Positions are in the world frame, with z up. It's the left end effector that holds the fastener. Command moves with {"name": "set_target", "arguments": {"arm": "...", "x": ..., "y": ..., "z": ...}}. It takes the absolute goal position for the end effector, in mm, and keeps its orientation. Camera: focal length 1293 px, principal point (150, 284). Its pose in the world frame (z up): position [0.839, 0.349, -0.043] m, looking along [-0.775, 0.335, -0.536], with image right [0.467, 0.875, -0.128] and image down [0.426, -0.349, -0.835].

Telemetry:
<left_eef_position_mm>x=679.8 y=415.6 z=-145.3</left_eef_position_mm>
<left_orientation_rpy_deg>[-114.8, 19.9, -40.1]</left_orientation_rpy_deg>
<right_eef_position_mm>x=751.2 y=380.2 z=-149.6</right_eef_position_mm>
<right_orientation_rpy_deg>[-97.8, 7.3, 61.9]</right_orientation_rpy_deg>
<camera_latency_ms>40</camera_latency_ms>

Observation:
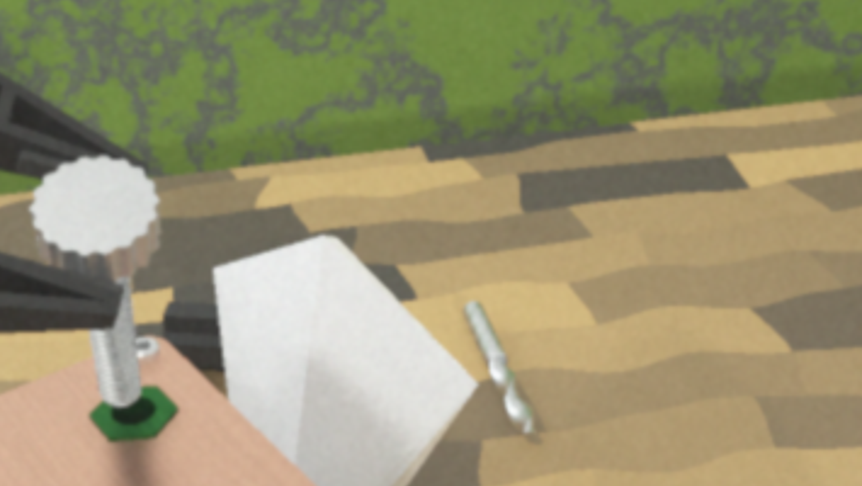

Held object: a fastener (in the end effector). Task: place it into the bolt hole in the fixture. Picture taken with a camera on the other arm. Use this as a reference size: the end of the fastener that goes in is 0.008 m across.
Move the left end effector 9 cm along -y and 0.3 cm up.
{"name": "set_target", "arguments": {"arm": "left", "x": 679.8, "y": 325.6, "z": -142.3}}
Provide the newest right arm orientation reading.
[-97.8, 7.3, 61.9]
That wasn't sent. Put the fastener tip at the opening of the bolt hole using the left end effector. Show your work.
Now at x=679.8 y=415.6 z=-145.3
Move by x=0.9 y=1.4 z=-5.1
x: 679.8 + 0.9 = 680.7
y: 415.6 + 1.4 = 417.0
z: -145.3 - 5.1 = -150.4
So: {"name": "set_target", "arguments": {"arm": "left", "x": 680.7, "y": 417.0, "z": -150.4}}
